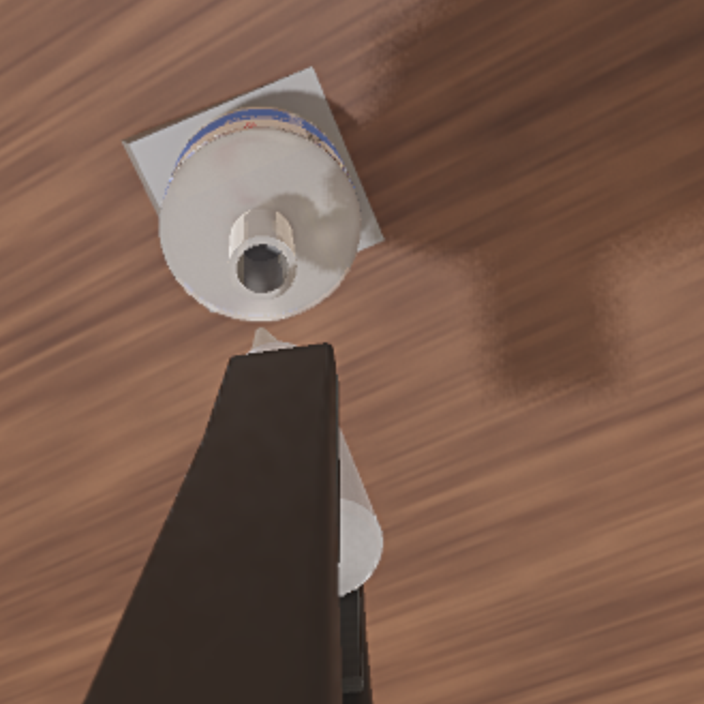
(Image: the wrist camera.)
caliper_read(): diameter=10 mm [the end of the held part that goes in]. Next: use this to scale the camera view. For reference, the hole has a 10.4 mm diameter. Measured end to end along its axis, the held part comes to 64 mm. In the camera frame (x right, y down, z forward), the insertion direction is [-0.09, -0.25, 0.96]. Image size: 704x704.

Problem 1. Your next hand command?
Tilt the held part's rear end 6° left, pivoting on its tip. Move the held part 0.6 mm right and 8.5 mm toward the camera. Then guide it straight in.
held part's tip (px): (261, 332)
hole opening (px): (262, 268)
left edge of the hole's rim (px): (236, 269)
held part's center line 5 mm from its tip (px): (264, 343)
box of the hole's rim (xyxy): [236, 244, 288, 293]
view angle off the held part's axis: 25°
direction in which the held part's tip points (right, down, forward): [-0.20, -0.24, 0.95]
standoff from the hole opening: 11.2 mm
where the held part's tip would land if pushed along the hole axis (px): (260, 308)
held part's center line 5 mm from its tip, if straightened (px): (261, 343)
